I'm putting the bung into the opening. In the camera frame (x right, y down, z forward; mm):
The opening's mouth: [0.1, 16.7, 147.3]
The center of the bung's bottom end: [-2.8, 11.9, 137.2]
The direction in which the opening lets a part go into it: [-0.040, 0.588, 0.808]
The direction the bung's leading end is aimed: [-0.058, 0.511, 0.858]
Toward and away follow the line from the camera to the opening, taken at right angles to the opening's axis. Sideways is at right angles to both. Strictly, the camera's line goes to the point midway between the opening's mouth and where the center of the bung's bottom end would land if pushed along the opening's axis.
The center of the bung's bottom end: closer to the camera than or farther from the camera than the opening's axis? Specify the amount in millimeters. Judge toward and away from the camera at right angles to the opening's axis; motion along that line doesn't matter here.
closer, 2 mm
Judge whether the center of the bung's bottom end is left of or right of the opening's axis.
left
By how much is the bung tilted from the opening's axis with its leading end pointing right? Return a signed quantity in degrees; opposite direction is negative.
-1
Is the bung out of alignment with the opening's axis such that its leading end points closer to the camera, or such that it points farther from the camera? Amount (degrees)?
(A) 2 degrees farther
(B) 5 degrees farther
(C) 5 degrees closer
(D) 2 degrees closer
B
